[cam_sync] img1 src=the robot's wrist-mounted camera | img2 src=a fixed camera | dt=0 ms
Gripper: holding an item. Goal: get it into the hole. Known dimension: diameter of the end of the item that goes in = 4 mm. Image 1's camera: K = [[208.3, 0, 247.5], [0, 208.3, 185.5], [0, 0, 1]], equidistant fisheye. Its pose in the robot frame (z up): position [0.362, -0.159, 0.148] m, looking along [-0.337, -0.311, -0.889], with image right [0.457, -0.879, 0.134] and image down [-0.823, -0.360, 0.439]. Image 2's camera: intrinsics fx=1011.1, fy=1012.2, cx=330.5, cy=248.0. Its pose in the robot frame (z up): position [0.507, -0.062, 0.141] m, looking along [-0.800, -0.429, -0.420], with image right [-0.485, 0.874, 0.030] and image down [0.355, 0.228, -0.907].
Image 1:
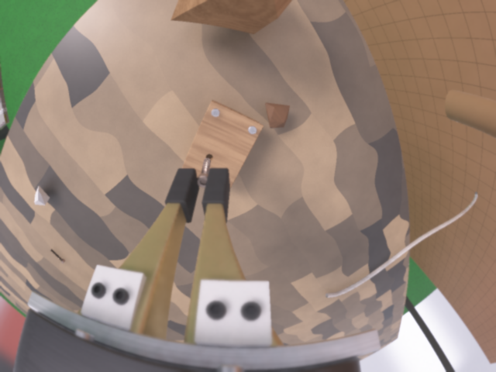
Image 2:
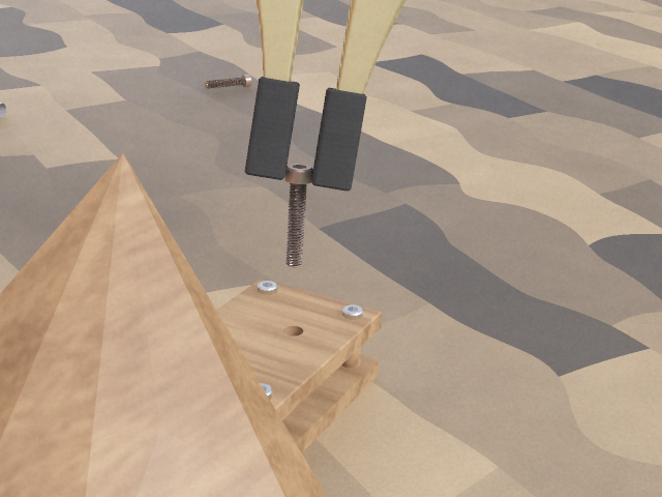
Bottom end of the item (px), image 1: (207, 161)
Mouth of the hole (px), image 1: (209, 157)
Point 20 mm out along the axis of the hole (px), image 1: (208, 168)
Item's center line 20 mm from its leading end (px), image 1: (204, 178)
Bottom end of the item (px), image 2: (293, 264)
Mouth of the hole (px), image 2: (293, 330)
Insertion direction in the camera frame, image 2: [-0.03, 0.91, 0.42]
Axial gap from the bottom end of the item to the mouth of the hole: 20.2 mm
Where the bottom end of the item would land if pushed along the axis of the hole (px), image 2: (292, 340)
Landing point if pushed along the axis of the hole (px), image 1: (208, 150)
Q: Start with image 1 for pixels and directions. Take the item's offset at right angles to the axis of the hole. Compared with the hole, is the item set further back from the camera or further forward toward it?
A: Further forward
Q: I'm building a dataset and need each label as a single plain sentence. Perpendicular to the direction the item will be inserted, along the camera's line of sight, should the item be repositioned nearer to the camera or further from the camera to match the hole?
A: It should be repositioned further from the camera.
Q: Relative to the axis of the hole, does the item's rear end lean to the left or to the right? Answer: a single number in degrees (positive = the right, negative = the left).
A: -1
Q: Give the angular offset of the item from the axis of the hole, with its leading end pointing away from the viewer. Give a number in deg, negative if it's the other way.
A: -5
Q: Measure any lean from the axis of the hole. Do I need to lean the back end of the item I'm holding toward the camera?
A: Yes.
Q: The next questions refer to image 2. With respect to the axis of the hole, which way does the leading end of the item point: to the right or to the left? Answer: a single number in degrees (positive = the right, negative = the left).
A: -2
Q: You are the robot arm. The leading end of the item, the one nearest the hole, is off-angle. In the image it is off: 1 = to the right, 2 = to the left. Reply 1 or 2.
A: 2
